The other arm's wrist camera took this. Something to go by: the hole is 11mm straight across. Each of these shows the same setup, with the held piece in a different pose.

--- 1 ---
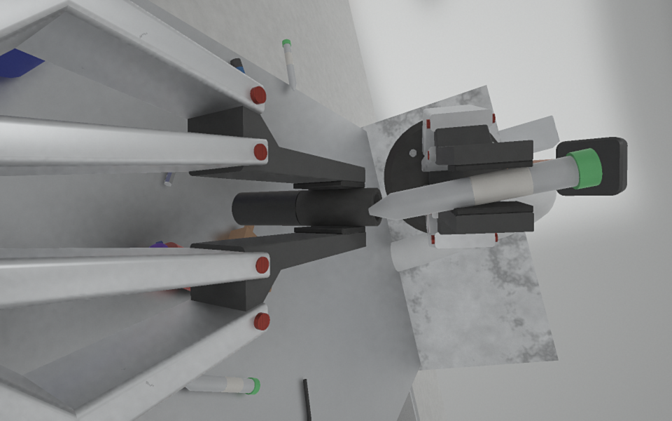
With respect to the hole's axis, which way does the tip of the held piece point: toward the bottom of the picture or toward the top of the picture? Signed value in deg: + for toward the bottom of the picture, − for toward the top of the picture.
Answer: 10.5
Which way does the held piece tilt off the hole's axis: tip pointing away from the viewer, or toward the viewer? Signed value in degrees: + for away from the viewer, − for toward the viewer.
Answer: -8.1
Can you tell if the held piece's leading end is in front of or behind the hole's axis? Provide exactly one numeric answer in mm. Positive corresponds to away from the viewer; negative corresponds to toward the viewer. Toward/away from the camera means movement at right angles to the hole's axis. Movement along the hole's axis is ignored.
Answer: -15
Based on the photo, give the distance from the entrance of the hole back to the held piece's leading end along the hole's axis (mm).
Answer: 1

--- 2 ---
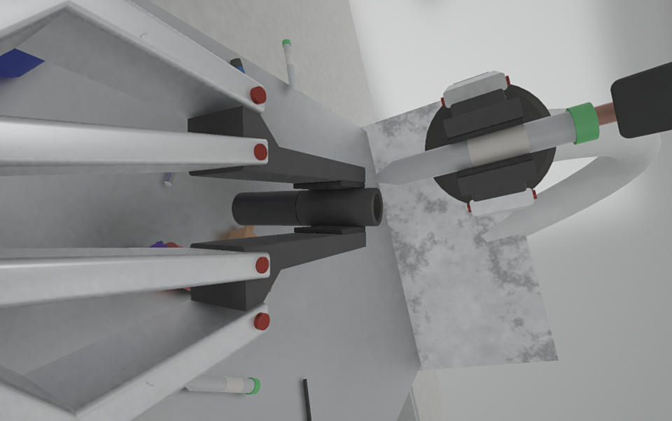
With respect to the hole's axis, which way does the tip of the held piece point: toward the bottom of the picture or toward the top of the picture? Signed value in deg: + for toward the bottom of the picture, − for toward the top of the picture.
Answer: 11.9
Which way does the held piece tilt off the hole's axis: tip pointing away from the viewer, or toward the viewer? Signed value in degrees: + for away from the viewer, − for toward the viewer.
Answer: 0.3
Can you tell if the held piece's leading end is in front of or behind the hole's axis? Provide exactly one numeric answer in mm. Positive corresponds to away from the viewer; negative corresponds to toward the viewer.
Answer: -5
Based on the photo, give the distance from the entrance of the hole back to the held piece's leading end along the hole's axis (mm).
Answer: 0

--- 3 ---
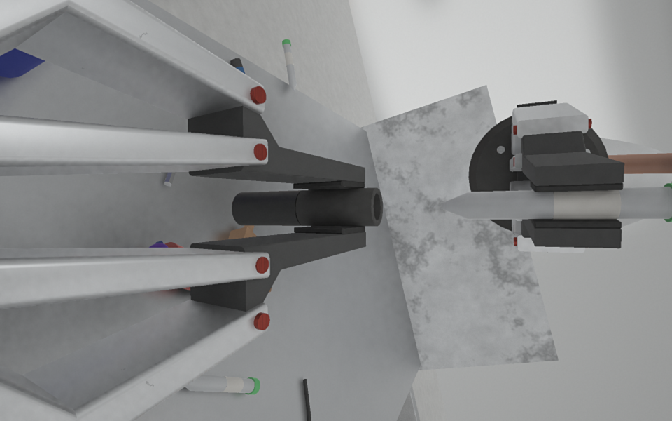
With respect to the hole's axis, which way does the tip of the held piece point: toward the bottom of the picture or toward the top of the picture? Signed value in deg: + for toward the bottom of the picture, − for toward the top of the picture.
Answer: 0.0
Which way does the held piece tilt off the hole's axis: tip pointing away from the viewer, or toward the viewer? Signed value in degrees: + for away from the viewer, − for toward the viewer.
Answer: 0.0
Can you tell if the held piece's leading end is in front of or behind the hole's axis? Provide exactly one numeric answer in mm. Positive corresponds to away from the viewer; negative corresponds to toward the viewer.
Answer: 0
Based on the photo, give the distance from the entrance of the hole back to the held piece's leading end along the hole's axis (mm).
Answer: 25

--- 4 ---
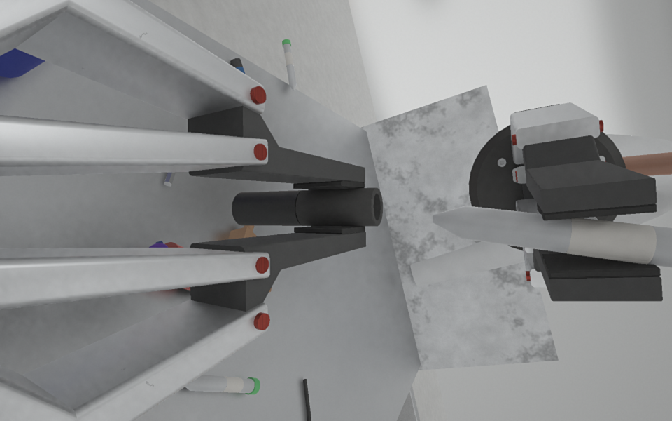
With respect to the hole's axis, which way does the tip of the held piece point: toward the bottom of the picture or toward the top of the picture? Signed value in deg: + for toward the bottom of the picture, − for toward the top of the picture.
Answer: -7.3
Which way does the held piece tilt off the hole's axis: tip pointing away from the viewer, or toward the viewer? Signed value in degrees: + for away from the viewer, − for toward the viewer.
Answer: -2.1
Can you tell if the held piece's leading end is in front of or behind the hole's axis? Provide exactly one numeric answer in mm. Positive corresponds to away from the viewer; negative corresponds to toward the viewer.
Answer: -28
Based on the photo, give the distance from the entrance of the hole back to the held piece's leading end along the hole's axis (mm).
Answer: 26

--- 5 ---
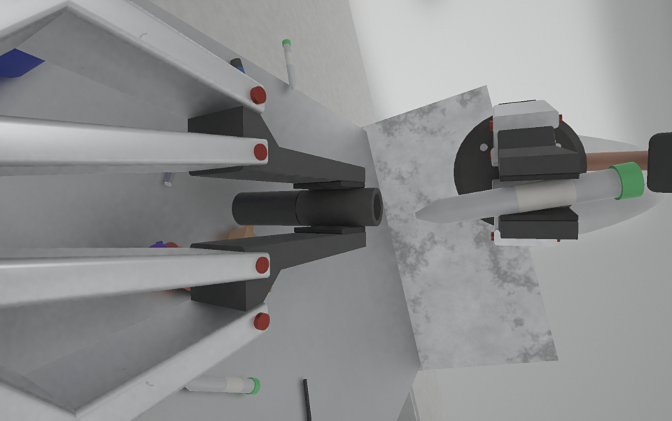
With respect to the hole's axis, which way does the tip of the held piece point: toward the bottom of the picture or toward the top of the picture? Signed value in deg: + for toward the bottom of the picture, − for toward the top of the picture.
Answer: 9.2
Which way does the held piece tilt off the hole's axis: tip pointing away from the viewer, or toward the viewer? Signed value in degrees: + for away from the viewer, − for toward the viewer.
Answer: -5.7
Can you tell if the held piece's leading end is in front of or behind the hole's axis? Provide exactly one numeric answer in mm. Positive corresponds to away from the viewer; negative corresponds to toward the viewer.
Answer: 1
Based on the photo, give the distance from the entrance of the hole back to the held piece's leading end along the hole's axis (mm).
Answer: 15

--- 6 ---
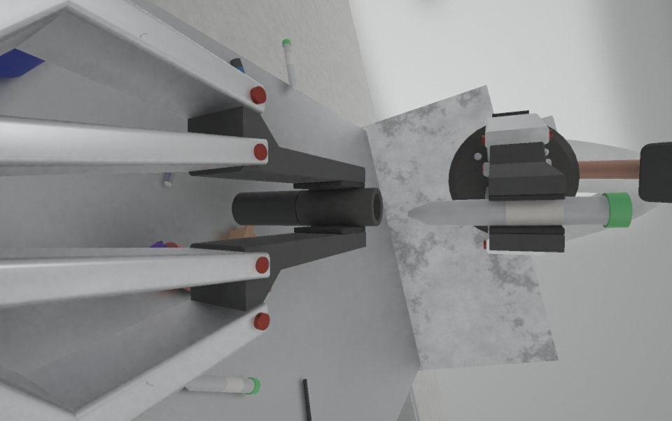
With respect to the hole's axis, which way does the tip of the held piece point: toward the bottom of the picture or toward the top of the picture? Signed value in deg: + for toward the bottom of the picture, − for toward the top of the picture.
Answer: 0.6
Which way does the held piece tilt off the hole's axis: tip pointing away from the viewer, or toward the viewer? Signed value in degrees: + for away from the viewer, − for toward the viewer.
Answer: -1.8
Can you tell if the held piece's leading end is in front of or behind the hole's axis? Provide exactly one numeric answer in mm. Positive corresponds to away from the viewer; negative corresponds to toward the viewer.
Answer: 6
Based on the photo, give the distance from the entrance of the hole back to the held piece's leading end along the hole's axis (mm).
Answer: 11

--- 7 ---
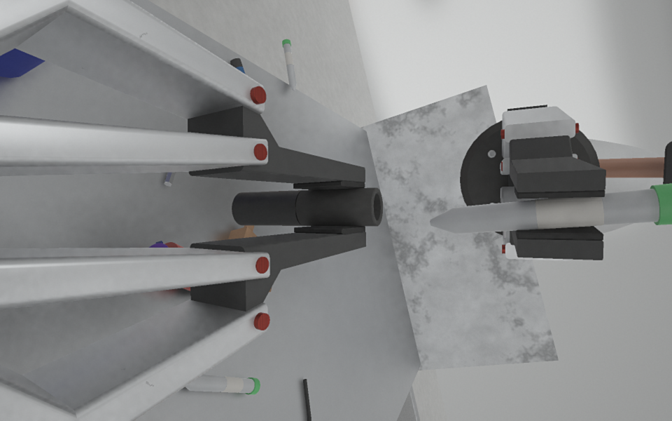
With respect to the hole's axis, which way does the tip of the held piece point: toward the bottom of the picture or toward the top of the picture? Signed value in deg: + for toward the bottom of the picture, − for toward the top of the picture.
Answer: 4.7
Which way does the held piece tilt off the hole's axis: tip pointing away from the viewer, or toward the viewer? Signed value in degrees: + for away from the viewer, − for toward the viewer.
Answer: 5.9
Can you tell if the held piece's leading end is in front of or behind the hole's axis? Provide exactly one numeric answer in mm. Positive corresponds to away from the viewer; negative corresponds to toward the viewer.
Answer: 1
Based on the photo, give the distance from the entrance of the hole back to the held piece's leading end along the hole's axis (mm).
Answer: 21
